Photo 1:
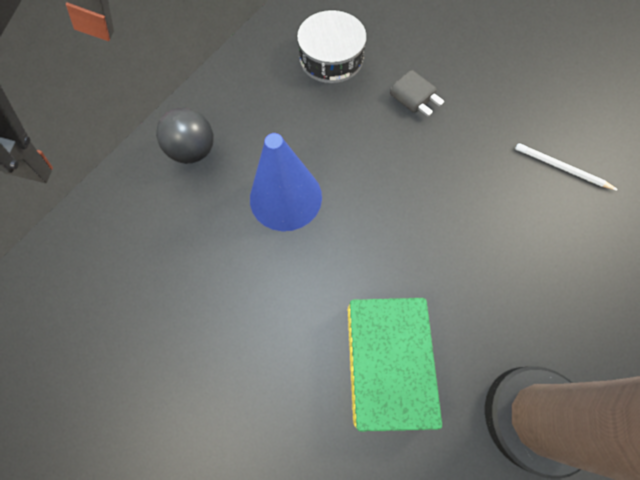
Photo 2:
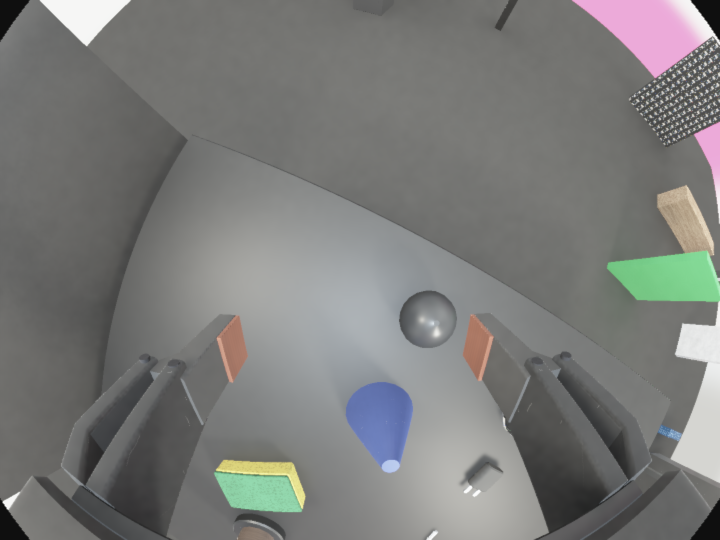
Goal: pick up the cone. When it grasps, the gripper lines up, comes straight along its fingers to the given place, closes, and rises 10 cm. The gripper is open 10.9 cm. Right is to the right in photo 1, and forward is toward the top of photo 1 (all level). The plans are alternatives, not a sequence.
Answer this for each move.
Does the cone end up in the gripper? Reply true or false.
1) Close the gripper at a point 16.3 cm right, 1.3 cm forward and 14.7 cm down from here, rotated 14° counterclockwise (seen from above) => false
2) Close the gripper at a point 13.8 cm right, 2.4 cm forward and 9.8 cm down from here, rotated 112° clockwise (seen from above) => true
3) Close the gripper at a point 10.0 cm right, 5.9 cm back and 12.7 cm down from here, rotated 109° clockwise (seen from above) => false
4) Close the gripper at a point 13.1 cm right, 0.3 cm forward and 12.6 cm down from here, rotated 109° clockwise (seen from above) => true
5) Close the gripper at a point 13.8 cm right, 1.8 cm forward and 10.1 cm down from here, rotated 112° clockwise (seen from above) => true
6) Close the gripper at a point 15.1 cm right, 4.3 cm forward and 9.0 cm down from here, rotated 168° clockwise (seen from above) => false
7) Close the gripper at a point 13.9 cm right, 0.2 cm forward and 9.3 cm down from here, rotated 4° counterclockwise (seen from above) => true
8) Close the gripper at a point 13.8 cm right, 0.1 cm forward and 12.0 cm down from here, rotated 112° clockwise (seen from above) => true
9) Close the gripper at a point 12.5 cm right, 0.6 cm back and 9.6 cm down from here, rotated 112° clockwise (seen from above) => false
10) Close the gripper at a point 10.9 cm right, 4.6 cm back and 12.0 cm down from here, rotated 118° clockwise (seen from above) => false
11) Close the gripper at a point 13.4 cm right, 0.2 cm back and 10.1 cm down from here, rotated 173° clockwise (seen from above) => true
